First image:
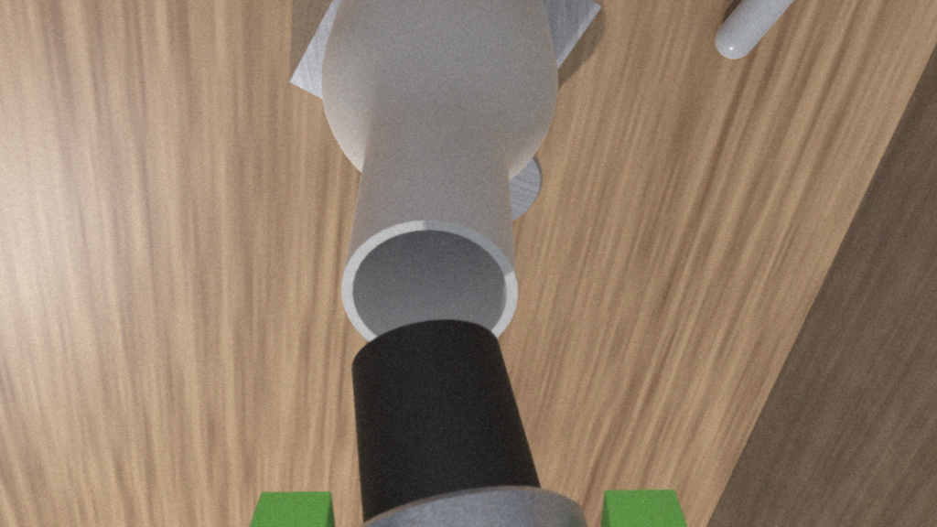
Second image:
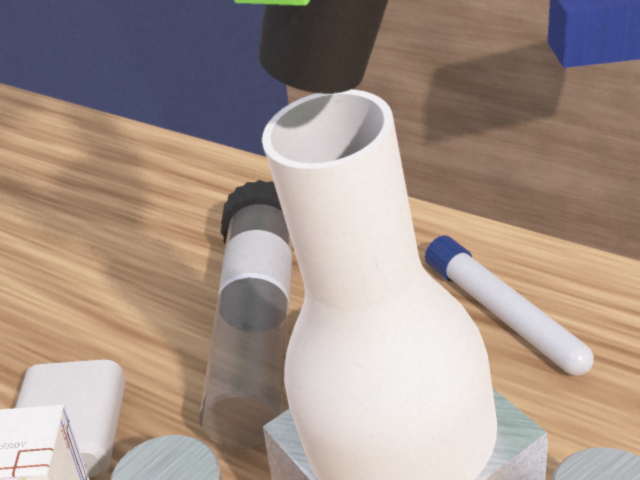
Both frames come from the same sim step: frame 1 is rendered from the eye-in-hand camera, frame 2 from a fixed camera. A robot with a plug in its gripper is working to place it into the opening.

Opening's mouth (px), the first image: (429, 294)
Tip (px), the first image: (426, 359)
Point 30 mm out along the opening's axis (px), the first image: (423, 429)
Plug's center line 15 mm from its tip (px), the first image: (443, 454)
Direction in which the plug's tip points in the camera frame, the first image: [-0.18, -0.81, 0.56]
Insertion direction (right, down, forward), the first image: [0.00, -0.57, 0.82]
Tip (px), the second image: (311, 63)
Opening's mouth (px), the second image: (326, 127)
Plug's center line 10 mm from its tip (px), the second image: (321, 19)
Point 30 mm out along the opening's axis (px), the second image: (296, 1)
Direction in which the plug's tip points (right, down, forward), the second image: [-0.20, 0.75, 0.63]
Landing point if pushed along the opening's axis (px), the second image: (326, 127)
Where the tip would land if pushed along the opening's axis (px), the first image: (429, 294)

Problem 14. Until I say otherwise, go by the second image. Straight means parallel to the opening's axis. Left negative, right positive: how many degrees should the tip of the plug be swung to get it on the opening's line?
23°

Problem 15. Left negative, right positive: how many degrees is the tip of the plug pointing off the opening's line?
-23°

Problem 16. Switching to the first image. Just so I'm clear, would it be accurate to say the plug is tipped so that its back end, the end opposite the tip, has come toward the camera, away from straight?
No

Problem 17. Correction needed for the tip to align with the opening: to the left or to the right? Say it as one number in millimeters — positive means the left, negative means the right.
0

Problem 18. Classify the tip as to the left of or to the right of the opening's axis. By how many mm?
0 mm
